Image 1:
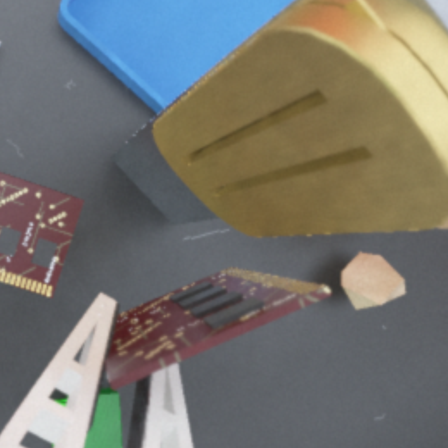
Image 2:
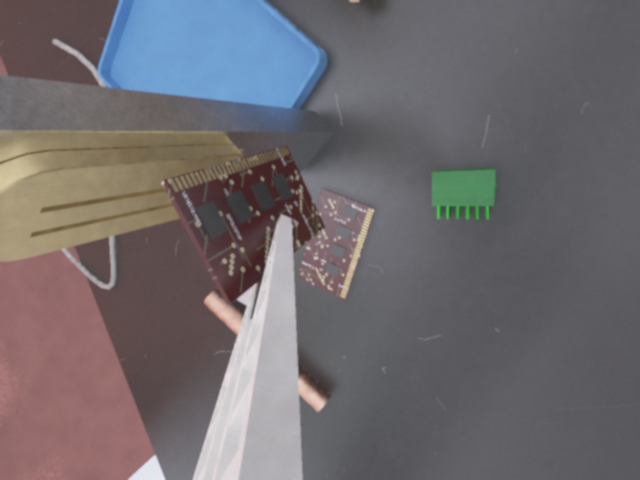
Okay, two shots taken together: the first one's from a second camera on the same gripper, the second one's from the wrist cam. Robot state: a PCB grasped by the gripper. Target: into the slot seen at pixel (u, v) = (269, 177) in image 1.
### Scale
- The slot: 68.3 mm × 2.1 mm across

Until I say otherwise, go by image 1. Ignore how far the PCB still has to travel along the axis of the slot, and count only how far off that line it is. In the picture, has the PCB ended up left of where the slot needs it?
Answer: No

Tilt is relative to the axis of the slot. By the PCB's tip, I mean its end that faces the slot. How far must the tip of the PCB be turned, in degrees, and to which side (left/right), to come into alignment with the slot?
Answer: 22 degrees, left

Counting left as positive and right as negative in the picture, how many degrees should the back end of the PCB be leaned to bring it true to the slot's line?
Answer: -22°

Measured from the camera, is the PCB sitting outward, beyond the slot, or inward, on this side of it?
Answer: Outward
